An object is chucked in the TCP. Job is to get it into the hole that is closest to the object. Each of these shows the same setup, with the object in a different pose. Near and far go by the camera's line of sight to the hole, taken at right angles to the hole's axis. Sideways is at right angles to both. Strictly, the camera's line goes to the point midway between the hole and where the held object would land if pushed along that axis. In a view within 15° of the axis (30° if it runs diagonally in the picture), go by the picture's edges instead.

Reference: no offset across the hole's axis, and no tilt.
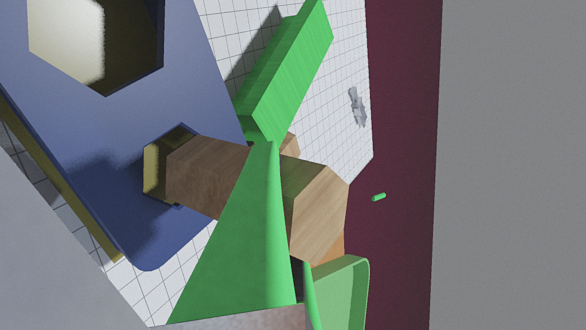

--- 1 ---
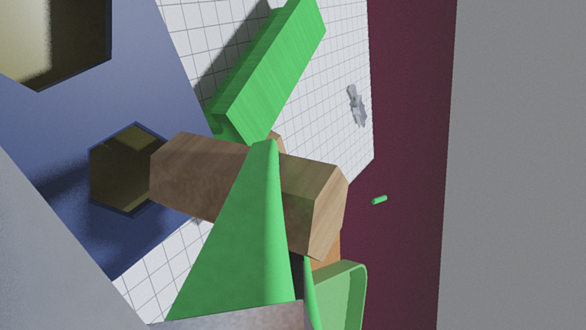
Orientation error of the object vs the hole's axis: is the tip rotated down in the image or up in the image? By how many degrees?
5.8° down

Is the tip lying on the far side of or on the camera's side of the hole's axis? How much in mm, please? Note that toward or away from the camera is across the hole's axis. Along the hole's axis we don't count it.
8 mm to the far side

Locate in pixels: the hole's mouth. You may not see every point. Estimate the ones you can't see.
[134, 171]

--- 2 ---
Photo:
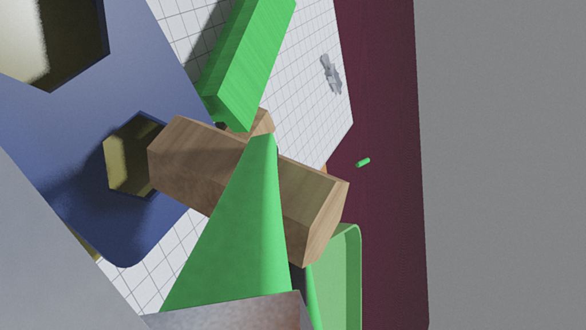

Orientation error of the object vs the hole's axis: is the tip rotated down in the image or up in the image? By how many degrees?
10.6° up

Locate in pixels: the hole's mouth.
[145, 157]
